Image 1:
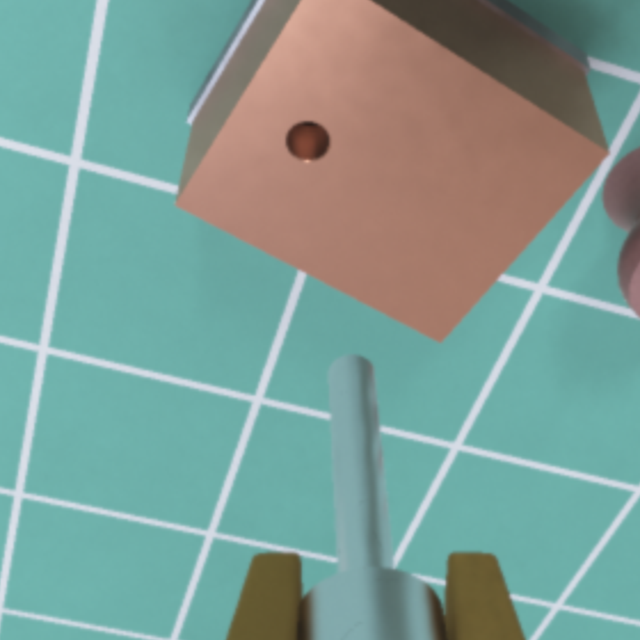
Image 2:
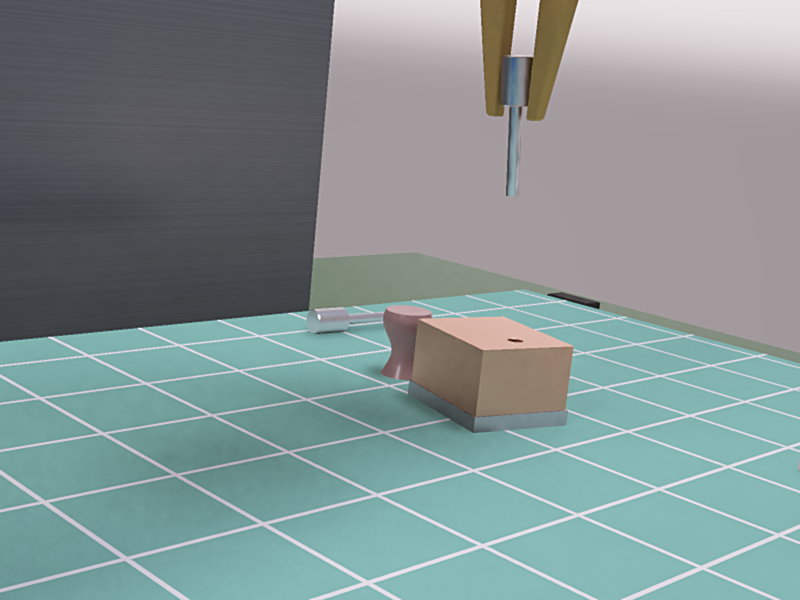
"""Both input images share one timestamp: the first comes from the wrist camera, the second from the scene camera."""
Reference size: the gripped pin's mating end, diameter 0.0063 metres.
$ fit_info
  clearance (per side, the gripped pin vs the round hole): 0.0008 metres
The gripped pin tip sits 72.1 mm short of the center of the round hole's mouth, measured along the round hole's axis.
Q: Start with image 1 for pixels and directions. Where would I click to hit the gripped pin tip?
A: (351, 373)
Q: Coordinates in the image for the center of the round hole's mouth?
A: (308, 141)
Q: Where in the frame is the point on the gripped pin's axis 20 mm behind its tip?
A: (358, 470)
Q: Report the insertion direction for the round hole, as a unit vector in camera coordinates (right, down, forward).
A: [0.00, -0.69, 0.73]
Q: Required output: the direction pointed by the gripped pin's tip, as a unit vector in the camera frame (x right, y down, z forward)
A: [-0.05, -0.62, 0.78]
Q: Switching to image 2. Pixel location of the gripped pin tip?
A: (512, 195)
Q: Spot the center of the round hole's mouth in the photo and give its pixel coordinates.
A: (515, 340)
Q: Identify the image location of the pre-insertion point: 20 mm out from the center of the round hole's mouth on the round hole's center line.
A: (519, 301)
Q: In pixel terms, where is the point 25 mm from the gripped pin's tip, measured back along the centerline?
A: (514, 144)
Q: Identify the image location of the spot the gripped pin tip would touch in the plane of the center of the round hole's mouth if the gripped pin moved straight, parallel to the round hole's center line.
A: (495, 338)
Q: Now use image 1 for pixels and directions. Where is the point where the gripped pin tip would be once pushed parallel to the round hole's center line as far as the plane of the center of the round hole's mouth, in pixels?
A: (353, 115)
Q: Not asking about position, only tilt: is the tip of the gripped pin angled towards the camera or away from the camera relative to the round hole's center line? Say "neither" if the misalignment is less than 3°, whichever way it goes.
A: Away
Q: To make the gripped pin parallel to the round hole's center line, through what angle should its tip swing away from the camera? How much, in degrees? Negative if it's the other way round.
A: -5
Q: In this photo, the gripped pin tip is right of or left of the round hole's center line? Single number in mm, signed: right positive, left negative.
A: 8.0
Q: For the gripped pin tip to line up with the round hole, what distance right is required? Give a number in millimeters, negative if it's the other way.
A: -8.0
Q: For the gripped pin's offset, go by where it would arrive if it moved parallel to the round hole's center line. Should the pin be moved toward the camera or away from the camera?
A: away from the camera
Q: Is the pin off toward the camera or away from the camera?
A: toward the camera
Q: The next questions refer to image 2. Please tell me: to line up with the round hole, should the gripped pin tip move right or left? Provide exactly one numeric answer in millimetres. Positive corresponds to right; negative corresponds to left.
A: 9.7
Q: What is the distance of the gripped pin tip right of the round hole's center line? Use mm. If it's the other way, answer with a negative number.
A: -9.7
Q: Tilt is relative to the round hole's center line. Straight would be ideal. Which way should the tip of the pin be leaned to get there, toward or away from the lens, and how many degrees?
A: Toward the lens, 3°
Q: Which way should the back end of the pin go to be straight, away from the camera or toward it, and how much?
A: Away from the camera, 3 degrees.
